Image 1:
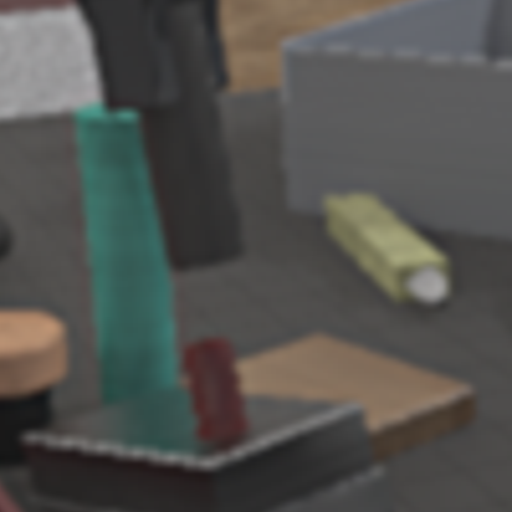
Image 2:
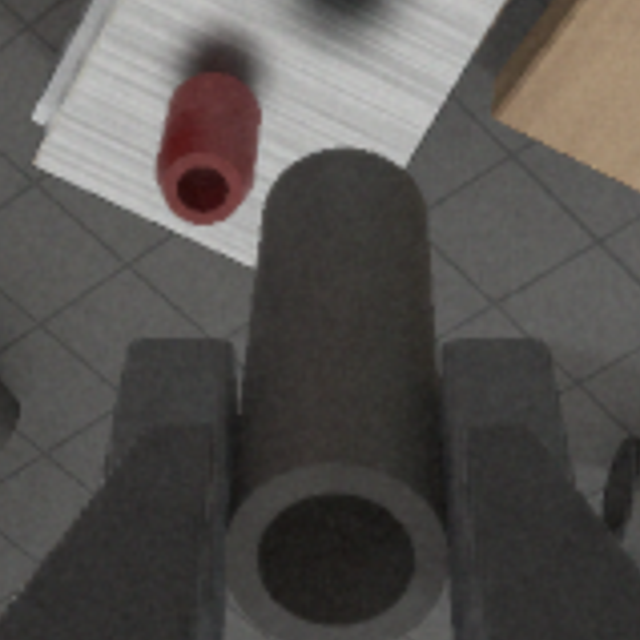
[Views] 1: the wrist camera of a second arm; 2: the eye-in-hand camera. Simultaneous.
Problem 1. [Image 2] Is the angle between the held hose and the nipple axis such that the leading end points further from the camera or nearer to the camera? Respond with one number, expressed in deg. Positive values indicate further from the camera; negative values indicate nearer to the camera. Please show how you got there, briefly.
Leading end at (344, 220)
30 mm back along its center line: (339, 428)
If it were straight, that would be at (345, 428)
The difference has a component of 0.3 px nearer to the camera
At about 12.17 px/mm, that's 0.3 / 12.17 = 0.0 mm
Its back end leans asin(0.0 / 30) = 0° that way
So: 0
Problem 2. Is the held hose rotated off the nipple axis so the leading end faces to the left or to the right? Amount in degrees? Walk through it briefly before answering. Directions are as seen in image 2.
Leading end at (344, 220)
30 mm back along its center line: (339, 428)
If it were straight, that would be at (345, 428)
The difference has a component of 6.1 px to the left
At about 14.12 px/mm, that's 6.1 / 14.12 = 0.4 mm
Its back end leans asin(0.4 / 30) = 1° that way, so its leading end points to the right
So: right, 1°
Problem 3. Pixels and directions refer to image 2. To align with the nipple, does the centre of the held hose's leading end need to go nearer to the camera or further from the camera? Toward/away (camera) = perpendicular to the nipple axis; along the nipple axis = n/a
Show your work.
Image 2: leading end at (344, 220), nipple at (202, 189)
Image 1: leading end at (207, 261), nipple at (206, 342)
Let g be the gap along the axis, d the offset away from image 2's camera, and s the offset to the right in image 2
s ≈ 12.9 mm
In image 2 it looks 0.9 mm out along the axis: 0.47 g + 0.88 d - 0.07 s = 0.9
In image 1 it looks 14.0 mm out along the axis: 0.98 g - 0.09 d + 0.16 s = 14.0
Solving: g = 11.8 mm, d = -4.2 mm
So: further
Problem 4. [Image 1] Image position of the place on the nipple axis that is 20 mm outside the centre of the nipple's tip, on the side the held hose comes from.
(184, 227)
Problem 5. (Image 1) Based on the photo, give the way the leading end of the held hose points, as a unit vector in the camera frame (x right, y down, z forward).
[0.18, 0.96, 0.21]
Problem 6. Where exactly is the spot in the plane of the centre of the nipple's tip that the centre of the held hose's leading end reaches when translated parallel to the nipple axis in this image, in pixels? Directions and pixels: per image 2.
(344, 158)
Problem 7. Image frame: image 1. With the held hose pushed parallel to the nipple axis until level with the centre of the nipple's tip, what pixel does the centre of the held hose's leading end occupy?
(219, 326)
